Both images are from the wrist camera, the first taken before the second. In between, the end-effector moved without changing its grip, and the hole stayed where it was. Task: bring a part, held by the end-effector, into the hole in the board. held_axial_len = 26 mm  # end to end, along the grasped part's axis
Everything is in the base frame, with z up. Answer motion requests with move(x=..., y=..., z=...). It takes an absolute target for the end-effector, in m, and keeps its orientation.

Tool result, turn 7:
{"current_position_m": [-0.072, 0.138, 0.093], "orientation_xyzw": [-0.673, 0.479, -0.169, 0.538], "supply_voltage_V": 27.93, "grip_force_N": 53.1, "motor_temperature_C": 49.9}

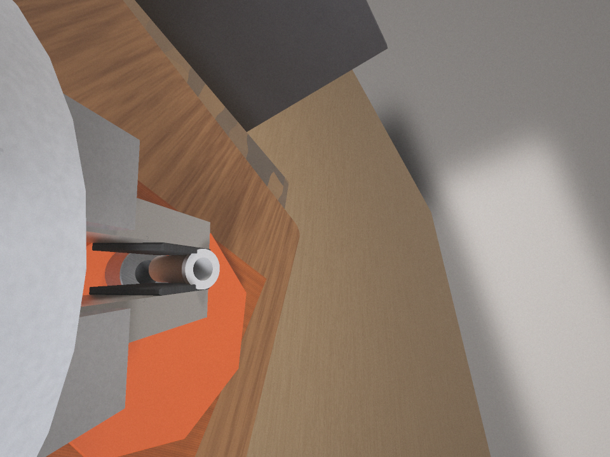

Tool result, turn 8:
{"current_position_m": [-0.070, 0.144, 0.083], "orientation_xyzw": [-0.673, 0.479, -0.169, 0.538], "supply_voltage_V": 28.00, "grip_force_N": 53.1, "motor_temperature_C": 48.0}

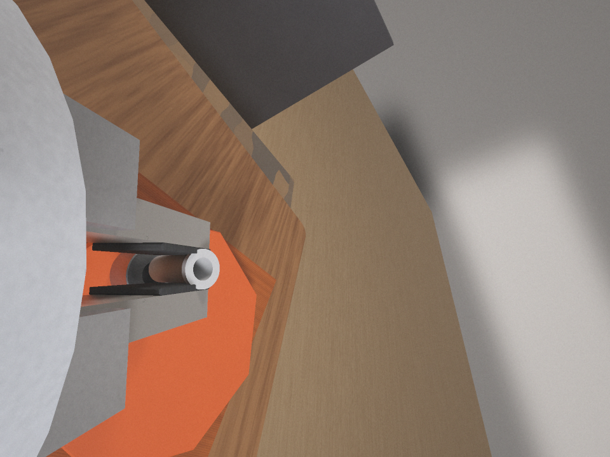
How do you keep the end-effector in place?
move(x=-0.070, y=0.144, z=0.083)
